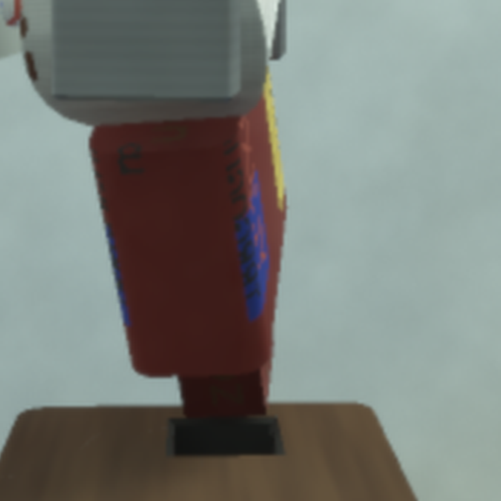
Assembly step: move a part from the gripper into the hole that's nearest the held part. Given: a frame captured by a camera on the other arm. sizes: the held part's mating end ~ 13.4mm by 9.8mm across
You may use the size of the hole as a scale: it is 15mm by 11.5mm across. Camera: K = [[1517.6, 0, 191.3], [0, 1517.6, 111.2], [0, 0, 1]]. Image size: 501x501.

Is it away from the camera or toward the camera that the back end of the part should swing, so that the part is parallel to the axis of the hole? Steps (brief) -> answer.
If it were straight, the part would be seen about 77° from end-on
It's seen about 53° from end-on
Its back end leans 77 - 53 = 24° toward the camera, so its tip points away from the camera
Answer: Away
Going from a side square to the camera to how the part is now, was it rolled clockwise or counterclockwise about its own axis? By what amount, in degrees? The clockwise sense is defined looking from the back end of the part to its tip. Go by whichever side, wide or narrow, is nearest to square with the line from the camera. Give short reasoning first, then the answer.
Across its tip, its midline runs from [193, 384] to [269, 381]
Square to the camera, that would run from [193, 388] to [268, 376]
So it's rolled about 11° clockwise
Answer: 11 deg clockwise
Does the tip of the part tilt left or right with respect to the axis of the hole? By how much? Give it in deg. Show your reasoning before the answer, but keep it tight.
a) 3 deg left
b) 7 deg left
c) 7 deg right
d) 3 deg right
Tip at [231, 382]
30 mm back along its center line: [197, 170]
If it were straight, that would be at [227, 136]
The difference has a component of 29.7 px left
At about 8.58 px/mm, that's 29.7 / 8.58 = 3.5 mm
Its back end leans asin(3.5 / 30) = 7° that way, so its tip points right
Answer: c
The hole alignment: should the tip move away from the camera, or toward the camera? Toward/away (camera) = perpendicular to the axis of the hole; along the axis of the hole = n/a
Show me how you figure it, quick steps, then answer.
Tip at [231, 382], hole at [224, 435]
Gap along the axis ≈ 3.1 mm
Pushed straight in, it lands at [231, 407]
Its miss has a component of 27.4 px away from the camera
Scale that way ≈ 2.22 px/mm
Offset = 27.4 / 2.22 = 12.3 mm
Answer: Toward
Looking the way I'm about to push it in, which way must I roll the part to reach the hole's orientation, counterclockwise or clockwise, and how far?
Counterclockwise, 9°.
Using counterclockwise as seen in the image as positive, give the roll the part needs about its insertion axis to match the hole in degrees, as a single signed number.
9
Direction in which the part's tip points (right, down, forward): [0.14, 0.88, 0.46]
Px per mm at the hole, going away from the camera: 2.4
